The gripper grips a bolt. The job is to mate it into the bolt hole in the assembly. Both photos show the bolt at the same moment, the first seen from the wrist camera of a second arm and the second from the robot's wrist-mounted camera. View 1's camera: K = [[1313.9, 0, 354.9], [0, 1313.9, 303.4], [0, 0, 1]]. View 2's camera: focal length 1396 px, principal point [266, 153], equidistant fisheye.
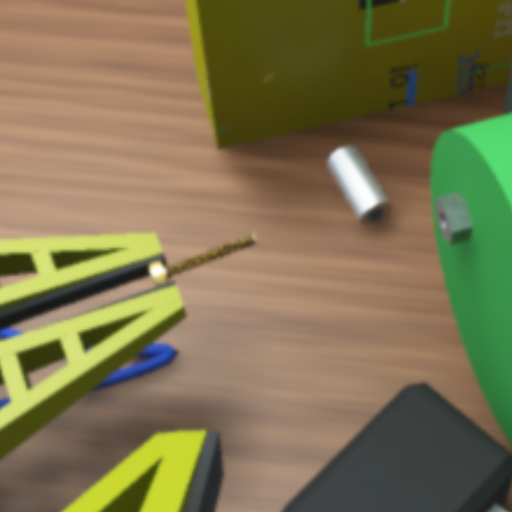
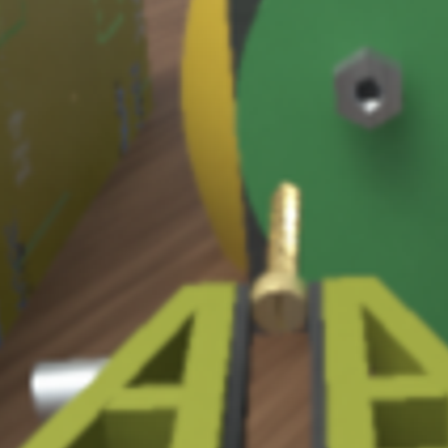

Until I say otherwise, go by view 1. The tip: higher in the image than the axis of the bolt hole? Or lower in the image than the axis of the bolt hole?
higher
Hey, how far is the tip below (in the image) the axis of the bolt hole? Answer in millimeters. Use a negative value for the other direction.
-7
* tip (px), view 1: [255, 238]
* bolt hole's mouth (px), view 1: [443, 221]
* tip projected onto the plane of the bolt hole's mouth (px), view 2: [308, 93]
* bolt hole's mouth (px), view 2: [368, 92]
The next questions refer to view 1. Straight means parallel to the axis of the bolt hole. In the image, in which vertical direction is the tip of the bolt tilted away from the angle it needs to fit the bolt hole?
Up
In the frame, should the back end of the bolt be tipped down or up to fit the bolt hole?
up
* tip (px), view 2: [287, 196]
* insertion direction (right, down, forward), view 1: [0.95, -0.27, 0.16]
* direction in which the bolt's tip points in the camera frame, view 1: [0.93, -0.36, 0.06]
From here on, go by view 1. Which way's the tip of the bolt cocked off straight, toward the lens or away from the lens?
Toward
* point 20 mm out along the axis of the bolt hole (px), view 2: [365, 140]
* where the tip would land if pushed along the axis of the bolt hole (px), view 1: [430, 190]
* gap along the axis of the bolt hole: 39 mm
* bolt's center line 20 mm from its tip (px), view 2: [280, 296]
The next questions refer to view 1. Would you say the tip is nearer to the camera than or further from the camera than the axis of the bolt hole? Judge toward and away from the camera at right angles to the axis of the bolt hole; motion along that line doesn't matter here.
further
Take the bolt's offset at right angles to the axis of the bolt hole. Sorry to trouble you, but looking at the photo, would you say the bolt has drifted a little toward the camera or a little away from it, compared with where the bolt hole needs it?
away
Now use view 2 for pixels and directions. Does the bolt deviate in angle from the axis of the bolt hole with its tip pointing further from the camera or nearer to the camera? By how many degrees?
nearer, 7.1 degrees
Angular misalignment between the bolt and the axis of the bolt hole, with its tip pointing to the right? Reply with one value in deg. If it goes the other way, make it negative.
-3.4
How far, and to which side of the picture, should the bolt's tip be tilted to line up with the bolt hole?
3.4° to the right
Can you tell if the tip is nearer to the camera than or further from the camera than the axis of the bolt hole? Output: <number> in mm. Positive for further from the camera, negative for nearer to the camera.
1
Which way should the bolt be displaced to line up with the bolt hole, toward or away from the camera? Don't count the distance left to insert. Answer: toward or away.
toward
